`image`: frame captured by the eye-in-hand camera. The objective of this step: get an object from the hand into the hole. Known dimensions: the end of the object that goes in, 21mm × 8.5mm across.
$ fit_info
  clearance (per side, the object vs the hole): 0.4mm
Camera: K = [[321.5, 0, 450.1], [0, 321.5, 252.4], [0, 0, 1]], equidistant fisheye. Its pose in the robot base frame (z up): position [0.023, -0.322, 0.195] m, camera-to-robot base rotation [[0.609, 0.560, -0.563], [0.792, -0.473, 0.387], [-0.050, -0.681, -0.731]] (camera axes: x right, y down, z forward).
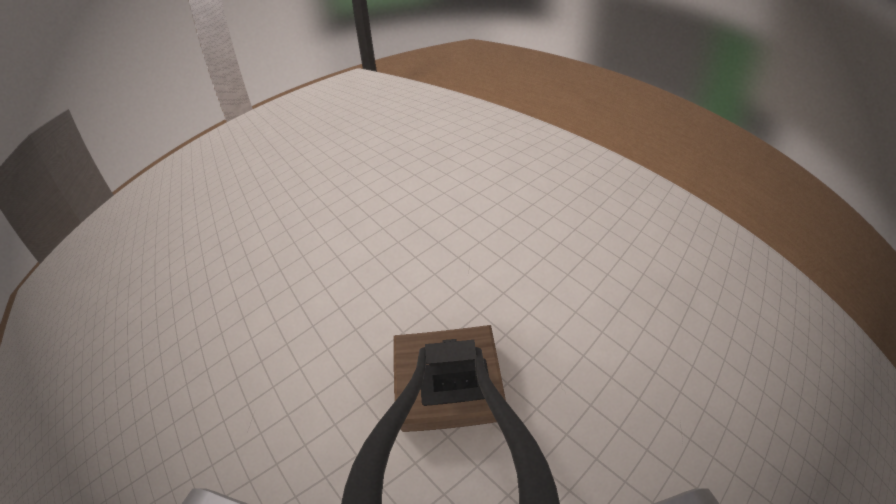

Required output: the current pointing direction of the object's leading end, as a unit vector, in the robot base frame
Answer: [-0.27, 0.15, -0.95]

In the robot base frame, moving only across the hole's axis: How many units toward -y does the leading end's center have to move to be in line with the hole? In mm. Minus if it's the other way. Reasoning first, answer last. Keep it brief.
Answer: Move to the right ≈ 0.7 mm, along [0.52, 0.85, 0.00]
Move further from the camera ≈ -12.6 mm, along [-0.85, 0.52, 0.00]
y: 0.7 × 0.85 + -12.6 × 0.52 = -6.0 mm
Final answer: 6.0

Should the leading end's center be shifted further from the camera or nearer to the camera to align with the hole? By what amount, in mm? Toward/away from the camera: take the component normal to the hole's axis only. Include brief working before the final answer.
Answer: Leading end at (450, 356), hole at (454, 381)
Gap along the axis ≈ 2.9 mm
Pushed straight in, it lands at (450, 359)
Its miss has a component of 22.6 px further from the camera
Scale that way ≈ 1.8 px/mm
Offset = 22.6 / 1.8 = 12.6 mm
Final answer: 12.6 mm nearer

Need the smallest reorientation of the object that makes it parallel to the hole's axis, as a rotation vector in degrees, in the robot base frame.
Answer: [-9, -16, 0]

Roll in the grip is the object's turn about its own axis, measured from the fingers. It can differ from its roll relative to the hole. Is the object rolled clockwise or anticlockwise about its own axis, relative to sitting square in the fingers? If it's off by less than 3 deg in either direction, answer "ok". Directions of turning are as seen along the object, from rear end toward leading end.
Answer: anticlockwise

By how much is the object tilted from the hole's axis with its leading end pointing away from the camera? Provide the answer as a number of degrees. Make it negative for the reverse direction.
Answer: 18
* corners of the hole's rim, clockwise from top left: (432, 375), (475, 370), (477, 387), (433, 392)
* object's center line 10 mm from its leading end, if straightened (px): (449, 348)
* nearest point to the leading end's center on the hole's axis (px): (454, 379)
